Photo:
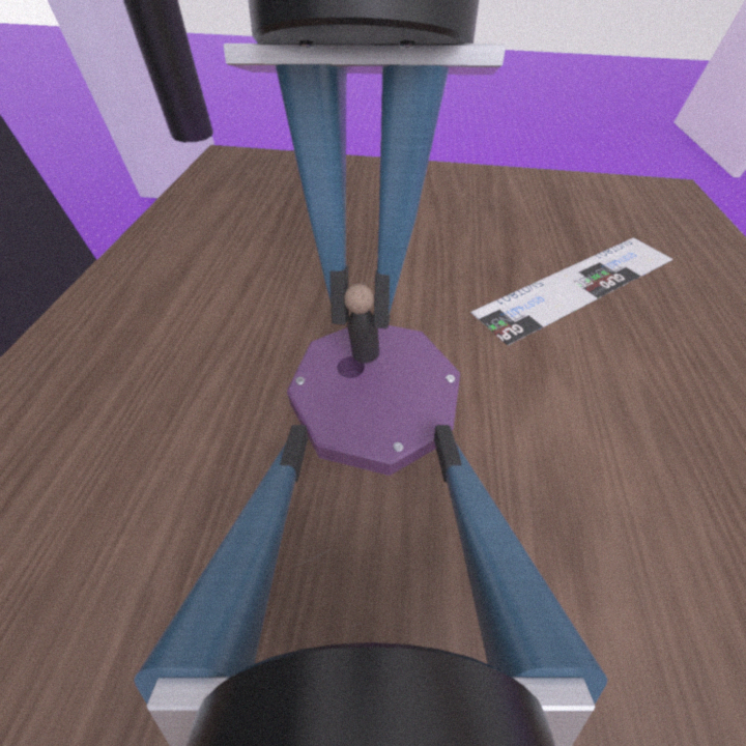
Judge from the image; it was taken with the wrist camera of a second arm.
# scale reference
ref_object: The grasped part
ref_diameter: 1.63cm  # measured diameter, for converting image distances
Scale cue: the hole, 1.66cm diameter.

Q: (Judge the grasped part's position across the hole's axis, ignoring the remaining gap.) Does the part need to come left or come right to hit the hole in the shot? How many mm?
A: Left, 9.1 mm
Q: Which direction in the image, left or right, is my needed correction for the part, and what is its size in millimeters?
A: Left, 9.1 mm
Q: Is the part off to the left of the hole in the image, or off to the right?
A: It's off to the right.
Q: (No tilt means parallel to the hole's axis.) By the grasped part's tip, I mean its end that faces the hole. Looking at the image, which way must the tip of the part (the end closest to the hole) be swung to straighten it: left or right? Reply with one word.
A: left
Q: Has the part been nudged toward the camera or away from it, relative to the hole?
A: Away from it
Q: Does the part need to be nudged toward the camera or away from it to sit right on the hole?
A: Toward it
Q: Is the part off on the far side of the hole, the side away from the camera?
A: Yes
